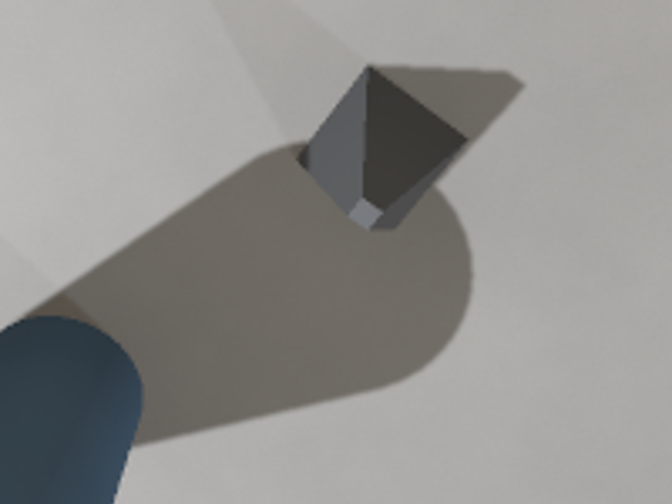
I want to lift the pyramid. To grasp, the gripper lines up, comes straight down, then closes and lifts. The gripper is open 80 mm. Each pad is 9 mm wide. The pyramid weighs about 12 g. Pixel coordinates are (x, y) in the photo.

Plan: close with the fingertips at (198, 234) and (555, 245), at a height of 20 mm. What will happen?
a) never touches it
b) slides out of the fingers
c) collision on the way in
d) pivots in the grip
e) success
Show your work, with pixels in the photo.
Way in: clear.
The fingers overlap it by 4 mm from their tips.
They meet a corner or a slope.
That's too steep for friction to hold.
Answer: b
